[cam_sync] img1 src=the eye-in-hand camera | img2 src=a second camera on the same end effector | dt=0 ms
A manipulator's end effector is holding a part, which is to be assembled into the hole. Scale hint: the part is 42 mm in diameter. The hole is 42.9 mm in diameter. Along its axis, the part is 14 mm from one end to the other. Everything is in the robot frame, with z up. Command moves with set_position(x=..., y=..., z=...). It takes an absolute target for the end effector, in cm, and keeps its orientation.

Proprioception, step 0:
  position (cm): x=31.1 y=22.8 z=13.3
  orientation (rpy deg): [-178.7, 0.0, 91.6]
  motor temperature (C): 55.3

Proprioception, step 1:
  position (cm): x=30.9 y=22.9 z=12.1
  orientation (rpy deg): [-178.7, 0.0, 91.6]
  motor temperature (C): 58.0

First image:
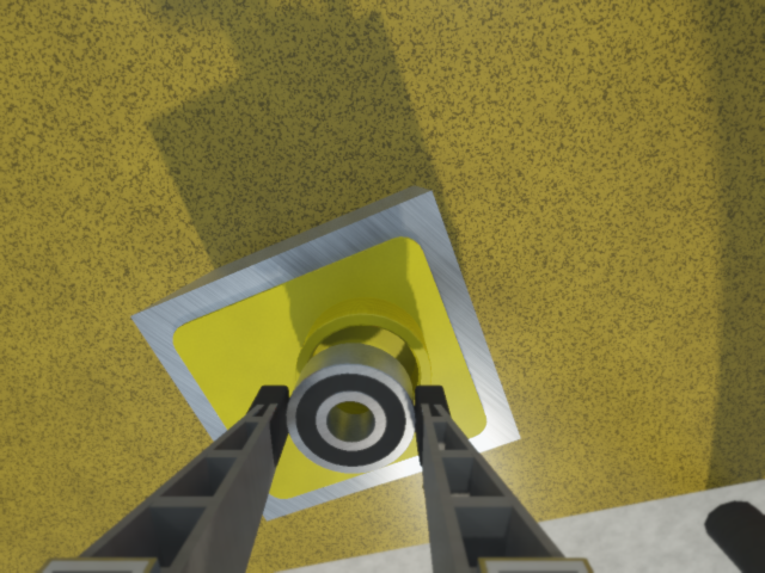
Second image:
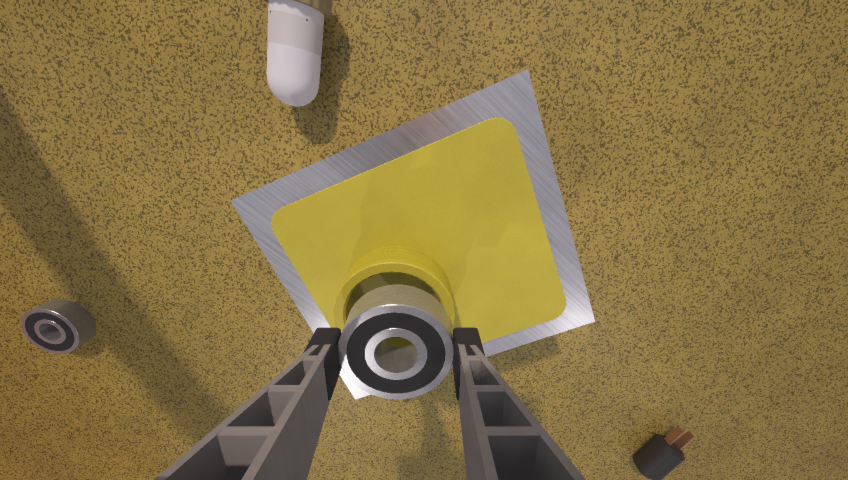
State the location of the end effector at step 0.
x=31.1 y=22.8 z=13.3

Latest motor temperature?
58.0 C

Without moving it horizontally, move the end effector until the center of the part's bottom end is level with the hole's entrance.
set_position(x=30.9, y=22.9, z=11.0)

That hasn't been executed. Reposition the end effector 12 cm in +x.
set_position(x=42.9, y=22.9, z=12.1)
